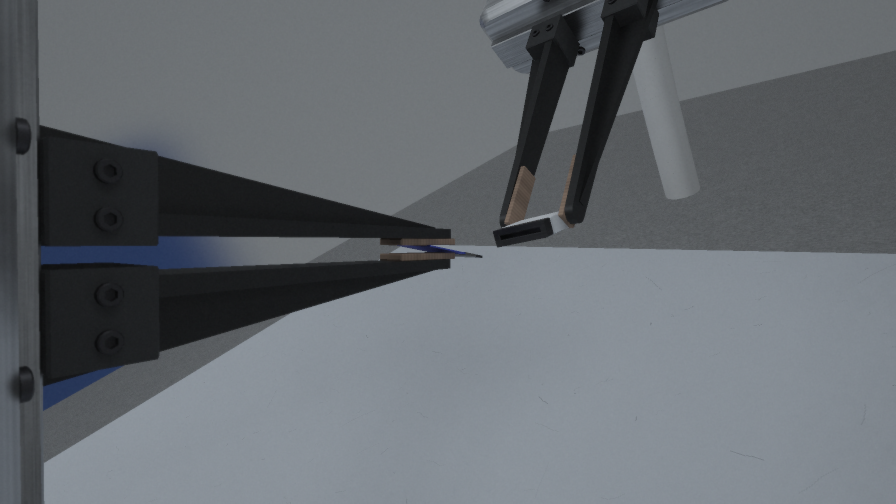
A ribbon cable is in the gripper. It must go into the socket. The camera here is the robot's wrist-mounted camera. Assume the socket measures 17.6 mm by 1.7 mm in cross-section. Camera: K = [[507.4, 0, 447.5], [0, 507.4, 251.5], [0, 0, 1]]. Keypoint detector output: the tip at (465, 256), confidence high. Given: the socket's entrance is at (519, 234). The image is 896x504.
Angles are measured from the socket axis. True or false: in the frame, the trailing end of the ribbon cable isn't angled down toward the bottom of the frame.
True

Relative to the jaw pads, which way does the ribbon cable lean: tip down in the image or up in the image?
Down

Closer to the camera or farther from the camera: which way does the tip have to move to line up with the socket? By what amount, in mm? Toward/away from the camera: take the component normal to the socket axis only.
Closer, 18.8 mm

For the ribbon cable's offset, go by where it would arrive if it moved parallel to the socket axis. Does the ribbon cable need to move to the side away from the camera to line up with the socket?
No

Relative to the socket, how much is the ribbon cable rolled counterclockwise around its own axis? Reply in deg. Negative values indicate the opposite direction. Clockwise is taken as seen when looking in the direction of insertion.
-11

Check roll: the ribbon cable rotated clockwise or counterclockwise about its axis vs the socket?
Clockwise
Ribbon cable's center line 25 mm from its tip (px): (419, 246)
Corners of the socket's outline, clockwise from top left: (499, 236), (539, 227), (540, 231), (500, 240)
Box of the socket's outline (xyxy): [499, 227, 540, 240]
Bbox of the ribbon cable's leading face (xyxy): [448, 254, 482, 258]
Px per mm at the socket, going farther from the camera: 2.3
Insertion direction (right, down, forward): [0.59, -0.23, 0.77]
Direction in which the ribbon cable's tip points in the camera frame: [0.66, 0.14, 0.74]
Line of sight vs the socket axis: 32 degrees
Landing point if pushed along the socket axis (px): (481, 249)
